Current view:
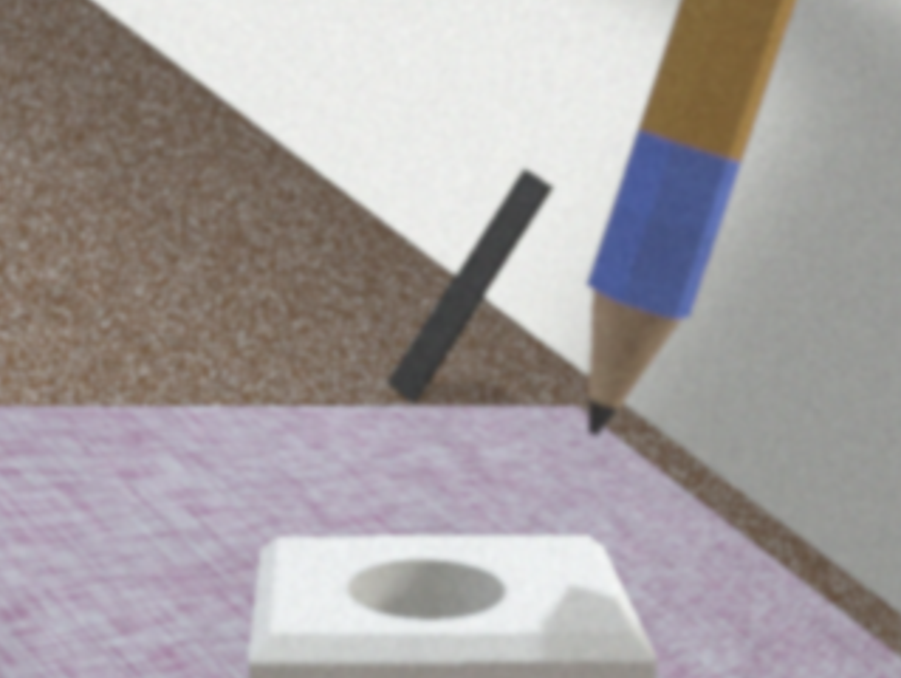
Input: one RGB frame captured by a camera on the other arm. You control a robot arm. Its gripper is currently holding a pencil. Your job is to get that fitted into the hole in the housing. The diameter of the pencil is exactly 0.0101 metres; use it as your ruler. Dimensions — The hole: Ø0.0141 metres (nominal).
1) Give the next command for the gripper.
Tilt the pencil's rear end 17° left and 3° closer to the camera, pivoting on its leading end. Shift the pencil 14.6 mm left and 9.0 mm closer to the camera. Then slide it straight in.
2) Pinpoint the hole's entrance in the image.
x=426, y=587
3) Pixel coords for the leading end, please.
x=593, y=434
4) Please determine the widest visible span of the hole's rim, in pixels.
161 px
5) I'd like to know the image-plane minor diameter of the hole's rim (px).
63 px
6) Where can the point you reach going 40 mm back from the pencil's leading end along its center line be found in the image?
x=733, y=15
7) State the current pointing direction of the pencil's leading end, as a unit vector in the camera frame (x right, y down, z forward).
[-0.30, 0.95, 0.08]
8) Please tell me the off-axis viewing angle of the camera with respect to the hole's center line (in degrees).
68°
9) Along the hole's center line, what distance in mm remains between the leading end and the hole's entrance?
11.7 mm
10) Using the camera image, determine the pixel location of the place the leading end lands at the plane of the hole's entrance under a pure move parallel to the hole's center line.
x=589, y=557
